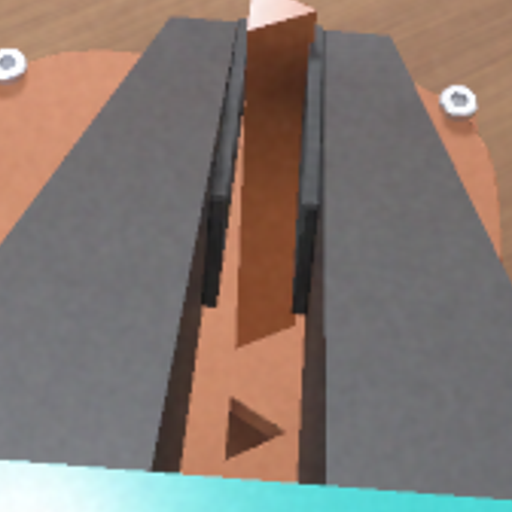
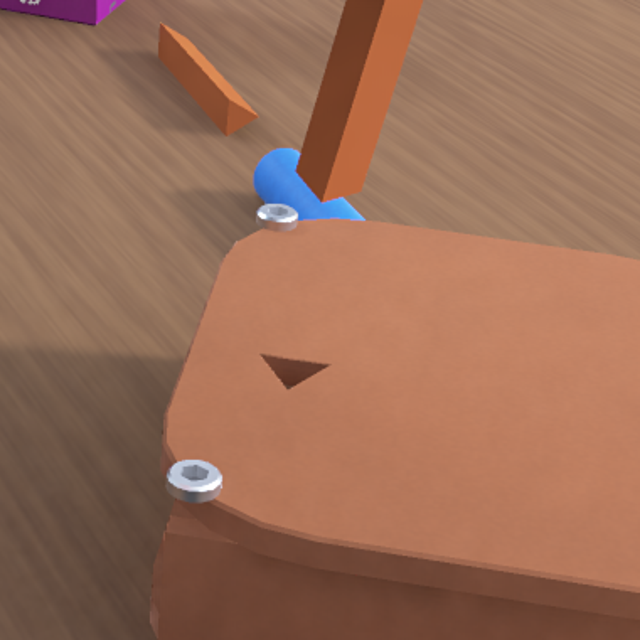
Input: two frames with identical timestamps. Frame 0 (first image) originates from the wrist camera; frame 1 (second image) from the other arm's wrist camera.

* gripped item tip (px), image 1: (257, 323)
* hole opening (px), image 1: (247, 429)
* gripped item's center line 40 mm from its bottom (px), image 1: (270, 46)
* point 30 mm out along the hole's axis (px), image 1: (260, 294)
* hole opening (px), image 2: (292, 368)
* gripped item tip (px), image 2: (325, 188)
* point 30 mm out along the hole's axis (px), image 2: (324, 116)
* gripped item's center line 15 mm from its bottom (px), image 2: (368, 53)
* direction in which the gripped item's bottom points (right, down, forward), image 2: [-0.25, 0.80, 0.55]
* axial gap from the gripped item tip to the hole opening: 22.2 mm
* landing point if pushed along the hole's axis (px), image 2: (302, 370)
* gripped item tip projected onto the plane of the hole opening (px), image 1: (247, 420)
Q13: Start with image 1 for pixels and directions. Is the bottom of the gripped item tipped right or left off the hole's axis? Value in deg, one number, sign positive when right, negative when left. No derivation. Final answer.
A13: 2
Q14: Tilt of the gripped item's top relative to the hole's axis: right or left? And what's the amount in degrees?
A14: left, 2 degrees
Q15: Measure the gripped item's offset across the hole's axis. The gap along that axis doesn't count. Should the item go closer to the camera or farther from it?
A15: Closer
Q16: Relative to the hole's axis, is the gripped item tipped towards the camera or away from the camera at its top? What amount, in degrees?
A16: away, 9 degrees
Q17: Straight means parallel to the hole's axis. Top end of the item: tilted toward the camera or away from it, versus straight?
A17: Away
